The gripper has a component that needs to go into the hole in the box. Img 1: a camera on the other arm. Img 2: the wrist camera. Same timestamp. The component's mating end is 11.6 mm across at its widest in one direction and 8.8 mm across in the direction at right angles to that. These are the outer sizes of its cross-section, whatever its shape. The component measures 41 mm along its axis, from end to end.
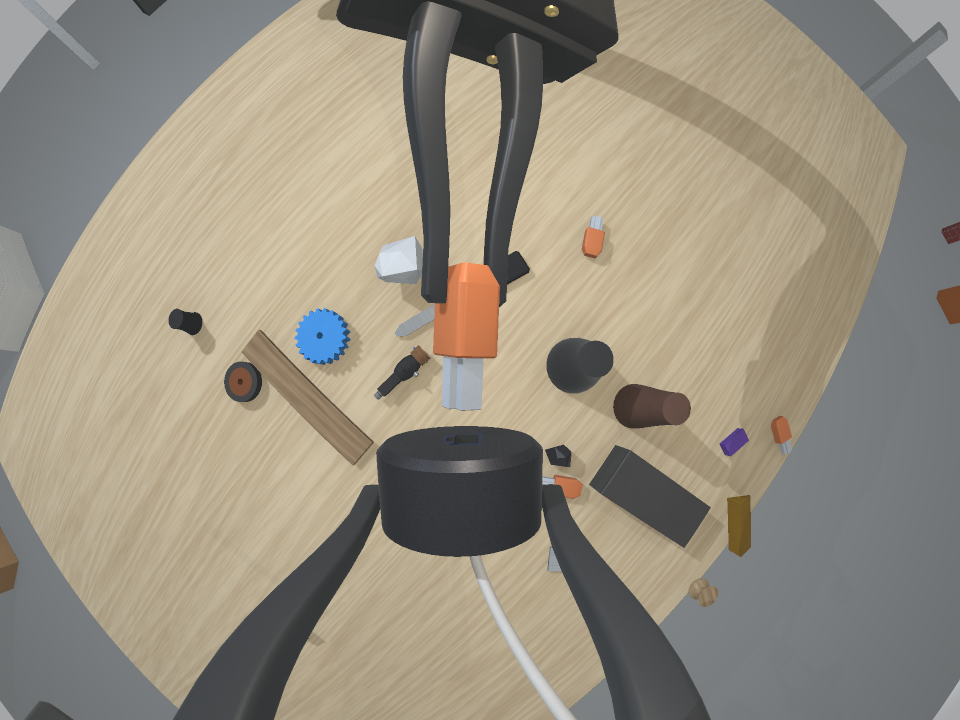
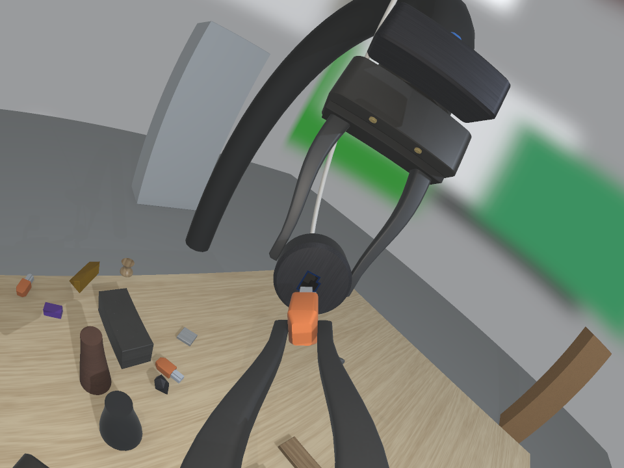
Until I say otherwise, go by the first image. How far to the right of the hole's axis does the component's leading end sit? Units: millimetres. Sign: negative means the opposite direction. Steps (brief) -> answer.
Tip at [462, 407], hole at [466, 439]
Gap along the axis ≈ 8.7 mm
Pushed straight in, it lands at [462, 436]
Its miss has a component of 3.6 px to the left
Scale that way ≈ 3.4 px/mm
Offset = 3.6 / 3.4 = 1.1 mm
So: -1.1
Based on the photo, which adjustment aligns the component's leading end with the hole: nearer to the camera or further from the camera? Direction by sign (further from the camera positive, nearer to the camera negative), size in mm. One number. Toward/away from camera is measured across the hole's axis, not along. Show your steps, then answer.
The first image: tip at [462, 407], hole at [466, 439]
The second image: tip at [306, 296], hole at [308, 283]
Let g be the gap along the axis, d the offset away from the first image's camera, and s the offset to the right in the first image
s ≈ -1.1 mm
In the first image it looks 9.4 mm out along the axis: 0.97 g + 0.22 d = 9.4
In the second image it looks 7.3 mm out along the axis: 0.4 g + 0.82 d - 0.4 s = 7.3
Solving: g = 8.8 mm, d = 4.1 mm
So: -4.1
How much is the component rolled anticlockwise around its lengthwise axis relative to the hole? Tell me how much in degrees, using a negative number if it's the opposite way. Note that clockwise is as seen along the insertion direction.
31
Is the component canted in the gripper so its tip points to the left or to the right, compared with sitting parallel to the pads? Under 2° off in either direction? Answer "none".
none
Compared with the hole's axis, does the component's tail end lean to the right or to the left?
right
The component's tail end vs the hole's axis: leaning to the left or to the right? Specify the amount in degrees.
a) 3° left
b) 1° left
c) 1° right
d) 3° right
d
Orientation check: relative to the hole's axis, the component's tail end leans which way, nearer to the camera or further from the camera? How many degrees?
nearer, 1°
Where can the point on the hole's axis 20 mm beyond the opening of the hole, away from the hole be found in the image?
[465, 369]
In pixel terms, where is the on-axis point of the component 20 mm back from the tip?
[464, 339]
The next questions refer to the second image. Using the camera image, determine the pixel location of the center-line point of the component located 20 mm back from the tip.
[304, 312]
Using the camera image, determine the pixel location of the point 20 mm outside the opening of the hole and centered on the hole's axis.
[308, 298]
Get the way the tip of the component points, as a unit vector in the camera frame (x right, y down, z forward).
[0.03, -0.22, 0.98]
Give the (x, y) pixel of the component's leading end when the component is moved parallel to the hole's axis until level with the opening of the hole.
[306, 289]
